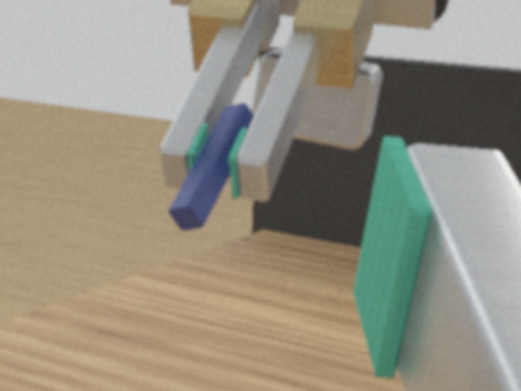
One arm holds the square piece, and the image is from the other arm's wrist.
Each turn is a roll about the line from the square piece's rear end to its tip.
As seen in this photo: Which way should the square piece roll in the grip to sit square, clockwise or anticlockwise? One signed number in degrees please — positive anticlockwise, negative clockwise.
-26.0
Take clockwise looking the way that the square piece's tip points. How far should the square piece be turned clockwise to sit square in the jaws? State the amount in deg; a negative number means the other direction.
-26.0
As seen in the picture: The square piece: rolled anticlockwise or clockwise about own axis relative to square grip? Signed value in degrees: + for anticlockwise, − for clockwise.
+26.0
